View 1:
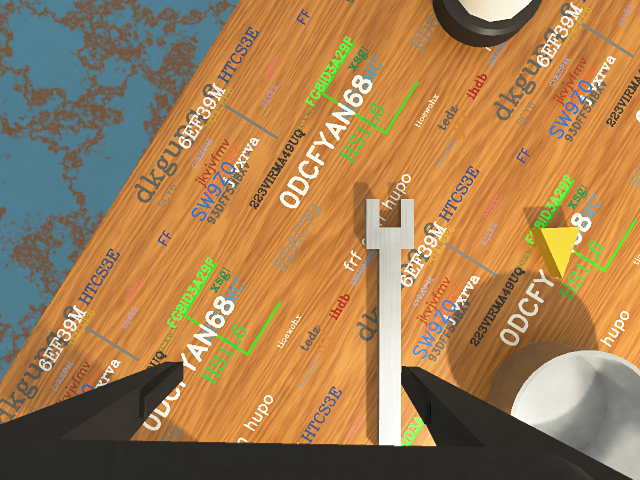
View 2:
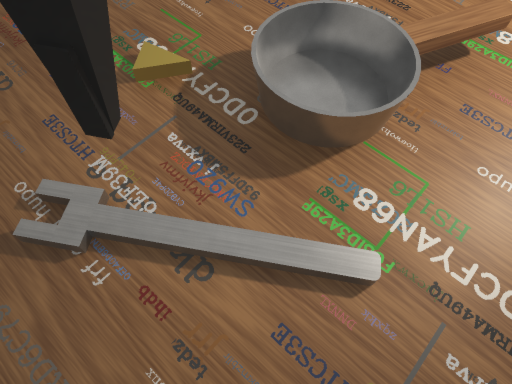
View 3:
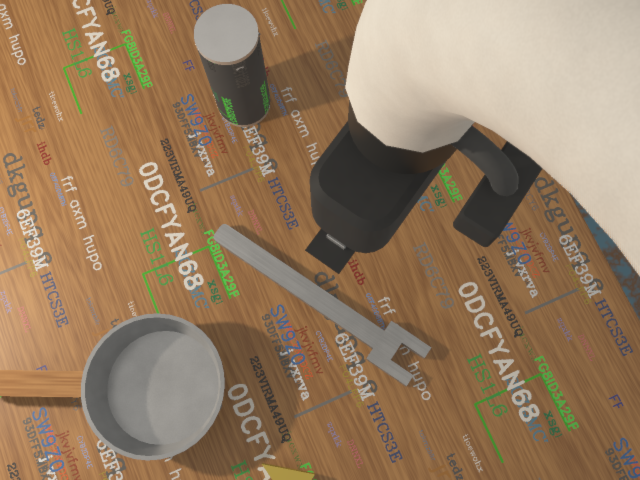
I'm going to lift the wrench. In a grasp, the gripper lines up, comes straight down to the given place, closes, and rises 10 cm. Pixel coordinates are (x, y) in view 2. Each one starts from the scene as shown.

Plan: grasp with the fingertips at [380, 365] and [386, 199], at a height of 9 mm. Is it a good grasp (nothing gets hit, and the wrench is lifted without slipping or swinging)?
No

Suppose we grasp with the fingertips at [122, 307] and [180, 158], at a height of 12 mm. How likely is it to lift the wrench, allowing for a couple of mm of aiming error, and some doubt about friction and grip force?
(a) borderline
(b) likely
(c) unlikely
a

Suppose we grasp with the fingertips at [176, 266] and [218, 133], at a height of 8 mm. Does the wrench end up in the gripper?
Yes

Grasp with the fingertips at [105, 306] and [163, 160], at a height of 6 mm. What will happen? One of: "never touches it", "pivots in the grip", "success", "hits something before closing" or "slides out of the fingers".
success

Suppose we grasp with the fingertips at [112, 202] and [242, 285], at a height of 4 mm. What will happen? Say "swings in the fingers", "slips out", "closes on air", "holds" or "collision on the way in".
collision on the way in

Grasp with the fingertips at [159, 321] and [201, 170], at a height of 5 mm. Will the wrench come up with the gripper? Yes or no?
Yes
